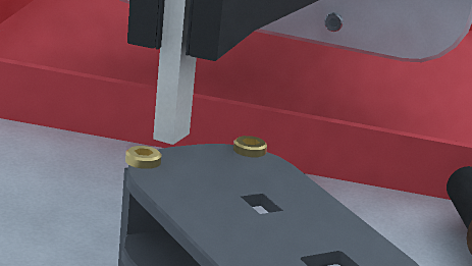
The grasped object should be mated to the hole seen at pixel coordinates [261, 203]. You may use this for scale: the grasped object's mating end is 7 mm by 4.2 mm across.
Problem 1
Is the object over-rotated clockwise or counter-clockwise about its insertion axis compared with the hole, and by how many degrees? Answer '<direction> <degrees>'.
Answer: clockwise 52.7
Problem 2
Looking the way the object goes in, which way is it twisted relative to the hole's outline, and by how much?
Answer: Clockwise, 52.7°
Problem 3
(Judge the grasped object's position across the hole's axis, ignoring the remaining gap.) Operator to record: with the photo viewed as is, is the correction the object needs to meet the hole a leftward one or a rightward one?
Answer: Rightward
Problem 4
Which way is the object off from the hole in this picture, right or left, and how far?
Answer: Left, 18 mm
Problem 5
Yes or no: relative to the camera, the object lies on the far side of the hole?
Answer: Yes
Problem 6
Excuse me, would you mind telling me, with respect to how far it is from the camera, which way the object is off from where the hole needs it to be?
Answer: Too far from the camera
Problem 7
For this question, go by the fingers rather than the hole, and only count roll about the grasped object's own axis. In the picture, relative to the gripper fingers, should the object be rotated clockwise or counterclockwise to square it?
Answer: It should be rotated counterclockwise.
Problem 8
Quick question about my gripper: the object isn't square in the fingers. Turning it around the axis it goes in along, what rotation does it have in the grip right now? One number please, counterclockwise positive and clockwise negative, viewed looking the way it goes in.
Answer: -10.3°
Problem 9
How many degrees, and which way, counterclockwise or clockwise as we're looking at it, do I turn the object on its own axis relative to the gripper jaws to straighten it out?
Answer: 10.3 degrees counterclockwise
